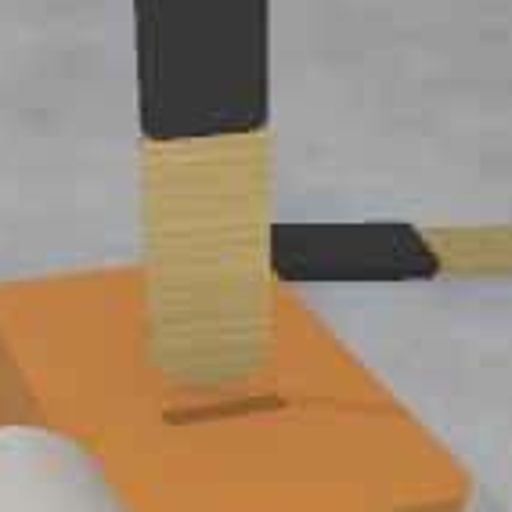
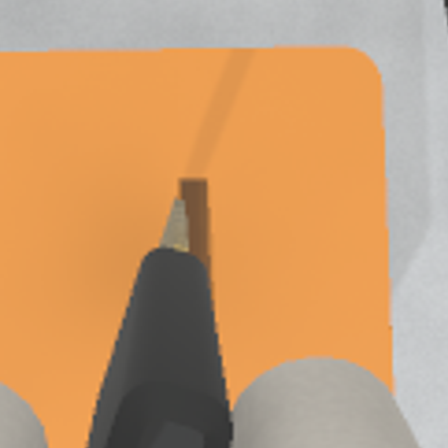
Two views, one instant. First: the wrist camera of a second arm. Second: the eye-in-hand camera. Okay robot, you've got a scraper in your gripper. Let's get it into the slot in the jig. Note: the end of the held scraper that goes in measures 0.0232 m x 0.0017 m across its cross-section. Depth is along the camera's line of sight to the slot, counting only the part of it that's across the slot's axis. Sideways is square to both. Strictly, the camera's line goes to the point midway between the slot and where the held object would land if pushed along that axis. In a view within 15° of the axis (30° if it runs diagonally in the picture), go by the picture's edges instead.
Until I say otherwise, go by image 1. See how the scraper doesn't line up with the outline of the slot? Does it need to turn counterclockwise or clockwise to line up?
counterclockwise

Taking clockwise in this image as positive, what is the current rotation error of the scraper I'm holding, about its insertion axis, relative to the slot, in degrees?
+20°

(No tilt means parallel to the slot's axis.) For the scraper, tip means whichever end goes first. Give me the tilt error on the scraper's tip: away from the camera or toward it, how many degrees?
Toward the camera, 2°

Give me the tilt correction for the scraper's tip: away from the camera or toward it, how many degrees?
Away from the camera, 2°

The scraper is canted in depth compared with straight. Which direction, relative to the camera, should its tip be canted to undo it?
Away from the camera

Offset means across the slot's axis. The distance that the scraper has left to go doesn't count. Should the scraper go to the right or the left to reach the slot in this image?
The right

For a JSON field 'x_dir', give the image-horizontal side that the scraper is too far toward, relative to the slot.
left

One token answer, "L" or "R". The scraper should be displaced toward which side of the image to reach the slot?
R

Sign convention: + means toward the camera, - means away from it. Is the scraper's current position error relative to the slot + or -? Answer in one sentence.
The error is -.

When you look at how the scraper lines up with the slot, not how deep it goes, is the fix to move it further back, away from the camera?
No

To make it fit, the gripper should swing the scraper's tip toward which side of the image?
Left

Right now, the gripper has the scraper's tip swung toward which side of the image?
Right

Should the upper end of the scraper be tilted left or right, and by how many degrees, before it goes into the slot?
Right, 10 degrees
